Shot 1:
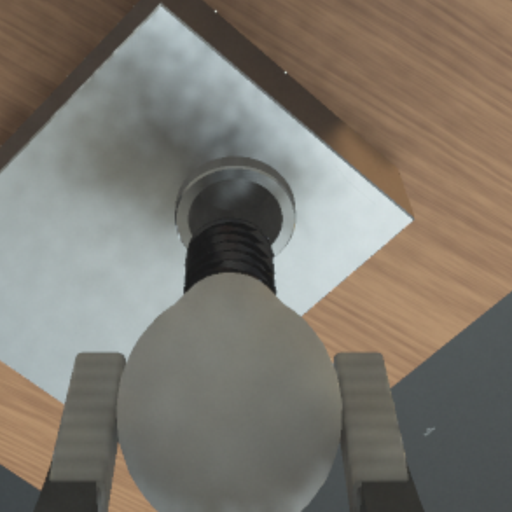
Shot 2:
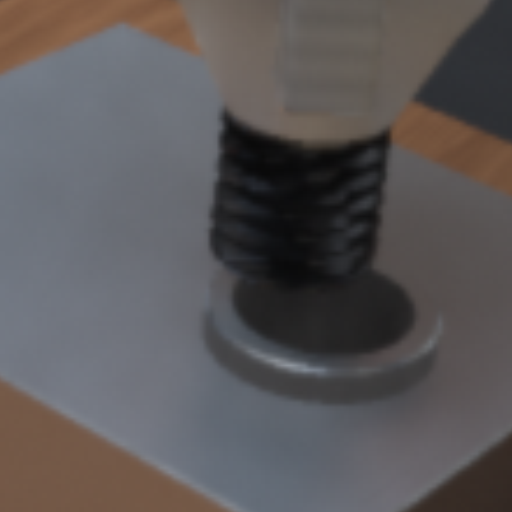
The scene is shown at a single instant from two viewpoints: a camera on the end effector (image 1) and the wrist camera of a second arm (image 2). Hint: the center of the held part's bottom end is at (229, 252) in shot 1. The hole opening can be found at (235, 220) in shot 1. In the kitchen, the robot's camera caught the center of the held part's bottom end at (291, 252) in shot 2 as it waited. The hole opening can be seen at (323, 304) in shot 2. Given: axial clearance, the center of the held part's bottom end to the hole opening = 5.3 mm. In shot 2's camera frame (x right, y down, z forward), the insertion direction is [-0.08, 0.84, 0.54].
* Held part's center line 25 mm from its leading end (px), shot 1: (229, 347)
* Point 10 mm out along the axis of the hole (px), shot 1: (235, 251)
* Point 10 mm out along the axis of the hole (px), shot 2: (334, 218)
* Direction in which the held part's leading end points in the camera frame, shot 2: [-0.08, 0.84, 0.54]
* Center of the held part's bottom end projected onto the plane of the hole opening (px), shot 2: (286, 297)
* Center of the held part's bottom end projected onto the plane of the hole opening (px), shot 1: (229, 236)
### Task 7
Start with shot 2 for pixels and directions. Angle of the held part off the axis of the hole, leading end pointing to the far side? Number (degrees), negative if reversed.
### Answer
0
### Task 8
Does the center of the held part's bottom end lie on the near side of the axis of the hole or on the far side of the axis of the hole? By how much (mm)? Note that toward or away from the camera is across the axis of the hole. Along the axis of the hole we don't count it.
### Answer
0.5 mm to the far side
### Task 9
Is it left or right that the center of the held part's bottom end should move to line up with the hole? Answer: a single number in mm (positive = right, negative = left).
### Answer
3.8
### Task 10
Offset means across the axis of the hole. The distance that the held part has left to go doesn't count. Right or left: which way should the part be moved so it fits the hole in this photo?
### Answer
right
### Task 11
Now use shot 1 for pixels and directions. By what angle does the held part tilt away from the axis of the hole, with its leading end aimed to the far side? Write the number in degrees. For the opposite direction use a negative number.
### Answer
0
